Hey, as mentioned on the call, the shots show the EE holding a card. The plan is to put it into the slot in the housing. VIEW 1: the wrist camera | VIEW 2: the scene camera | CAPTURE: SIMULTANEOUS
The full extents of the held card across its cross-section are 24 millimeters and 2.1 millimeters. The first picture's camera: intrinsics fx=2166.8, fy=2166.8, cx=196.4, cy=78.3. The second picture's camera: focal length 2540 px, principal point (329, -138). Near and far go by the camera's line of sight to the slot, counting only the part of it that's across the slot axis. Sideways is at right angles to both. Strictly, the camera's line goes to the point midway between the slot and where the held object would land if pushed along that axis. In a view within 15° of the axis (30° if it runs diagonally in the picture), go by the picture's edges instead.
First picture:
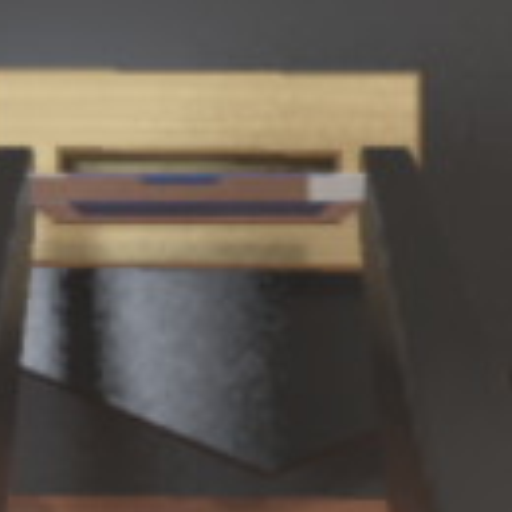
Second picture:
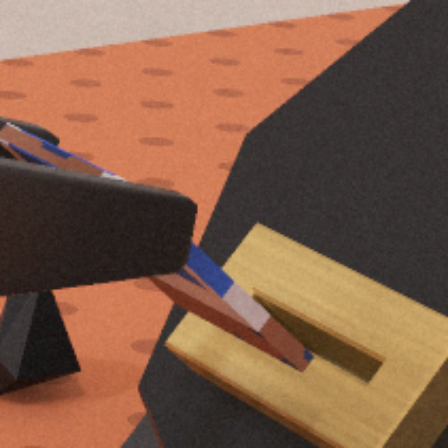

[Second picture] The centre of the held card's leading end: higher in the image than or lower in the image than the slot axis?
lower

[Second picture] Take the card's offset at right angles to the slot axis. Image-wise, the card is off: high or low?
Low

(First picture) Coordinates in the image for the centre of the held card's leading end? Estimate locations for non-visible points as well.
(196, 212)

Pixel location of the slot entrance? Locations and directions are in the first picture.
(198, 168)

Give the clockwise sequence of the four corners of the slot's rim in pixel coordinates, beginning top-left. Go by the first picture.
(60, 151), (337, 154), (336, 185), (59, 181)

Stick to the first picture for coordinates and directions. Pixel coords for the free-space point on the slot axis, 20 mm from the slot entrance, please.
(198, 149)

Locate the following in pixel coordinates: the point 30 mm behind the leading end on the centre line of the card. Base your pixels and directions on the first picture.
(196, 189)

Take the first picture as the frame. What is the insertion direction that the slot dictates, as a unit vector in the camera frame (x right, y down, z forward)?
[0.00, 0.11, 0.99]

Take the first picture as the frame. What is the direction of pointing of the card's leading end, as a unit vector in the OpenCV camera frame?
[0.00, 0.11, 0.99]

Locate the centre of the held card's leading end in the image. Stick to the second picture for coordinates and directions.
(244, 330)

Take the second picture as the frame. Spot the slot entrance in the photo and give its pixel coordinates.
(306, 334)

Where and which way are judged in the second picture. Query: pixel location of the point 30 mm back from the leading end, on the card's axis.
(70, 169)

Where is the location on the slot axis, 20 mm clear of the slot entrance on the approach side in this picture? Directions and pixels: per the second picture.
(197, 231)

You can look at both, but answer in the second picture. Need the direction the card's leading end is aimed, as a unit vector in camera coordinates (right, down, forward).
[0.56, 0.64, 0.53]

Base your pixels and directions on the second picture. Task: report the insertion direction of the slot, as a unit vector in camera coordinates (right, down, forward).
[0.56, 0.64, 0.53]

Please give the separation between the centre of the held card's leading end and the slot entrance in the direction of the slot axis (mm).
7.1 mm

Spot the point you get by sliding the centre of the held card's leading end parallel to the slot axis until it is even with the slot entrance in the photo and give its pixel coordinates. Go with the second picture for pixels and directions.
(282, 366)

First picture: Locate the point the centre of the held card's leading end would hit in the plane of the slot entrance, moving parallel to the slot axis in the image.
(196, 216)
